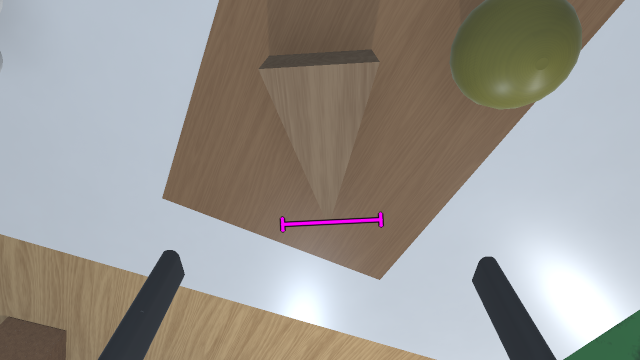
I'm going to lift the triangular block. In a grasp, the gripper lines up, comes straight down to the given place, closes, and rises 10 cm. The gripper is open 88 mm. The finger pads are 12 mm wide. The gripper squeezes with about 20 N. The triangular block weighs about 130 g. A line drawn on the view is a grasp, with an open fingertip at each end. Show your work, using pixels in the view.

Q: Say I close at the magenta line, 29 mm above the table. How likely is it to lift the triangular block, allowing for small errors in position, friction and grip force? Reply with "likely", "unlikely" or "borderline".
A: Open fingertips: (282, 224) and (380, 219)
Way in: clear.
Between the pads: nothing. They close 2 mm to the side of it.
Answer: unlikely
